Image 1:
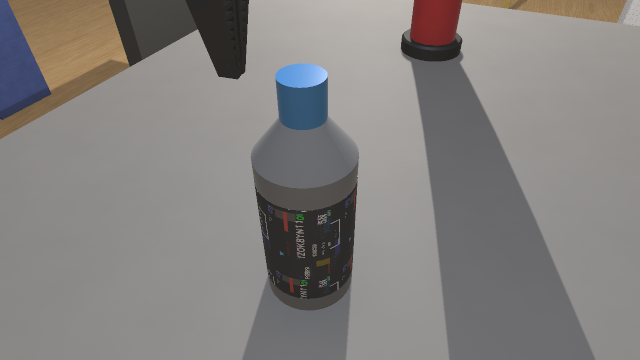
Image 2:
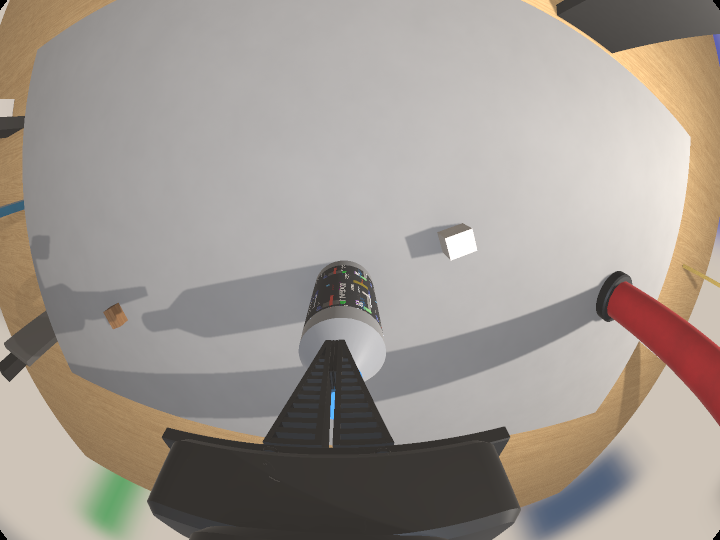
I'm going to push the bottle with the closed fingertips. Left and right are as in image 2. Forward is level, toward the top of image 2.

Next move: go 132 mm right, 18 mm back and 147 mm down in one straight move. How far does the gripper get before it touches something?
All the way
